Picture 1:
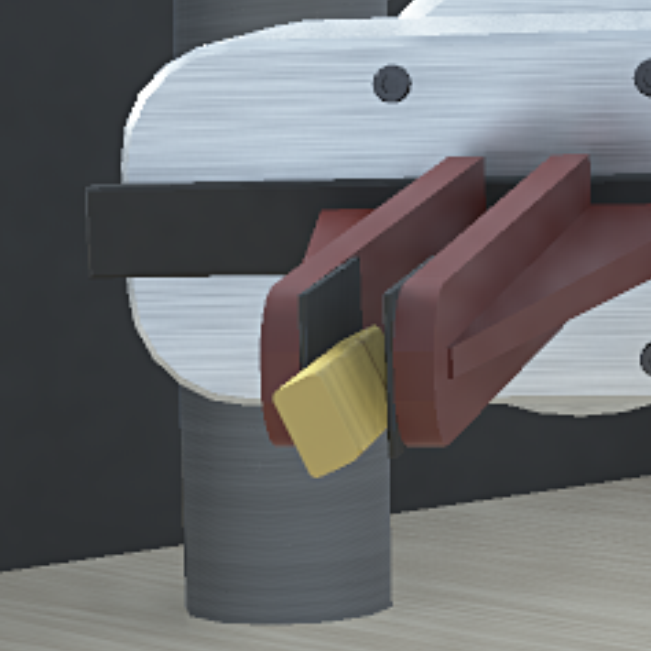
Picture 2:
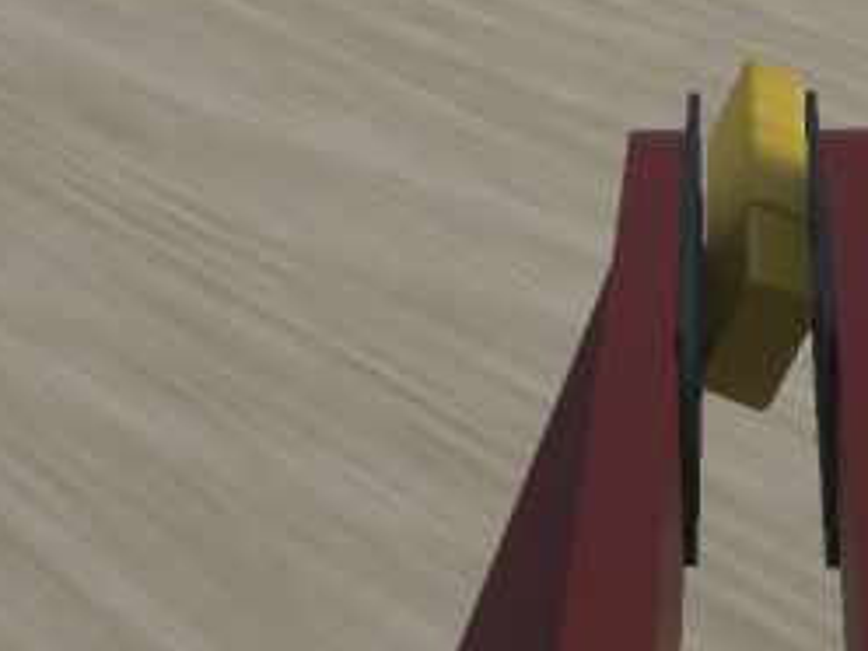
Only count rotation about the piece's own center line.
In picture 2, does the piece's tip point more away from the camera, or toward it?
away
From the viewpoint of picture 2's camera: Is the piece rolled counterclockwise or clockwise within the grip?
clockwise
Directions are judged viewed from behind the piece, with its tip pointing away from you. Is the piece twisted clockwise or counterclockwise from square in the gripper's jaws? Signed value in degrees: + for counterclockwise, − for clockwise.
-25
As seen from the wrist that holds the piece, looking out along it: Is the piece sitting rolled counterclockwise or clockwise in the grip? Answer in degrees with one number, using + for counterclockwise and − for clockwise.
-25
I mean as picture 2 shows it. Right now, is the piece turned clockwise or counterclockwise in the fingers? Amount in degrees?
clockwise, 25°
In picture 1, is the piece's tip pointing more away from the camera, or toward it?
toward
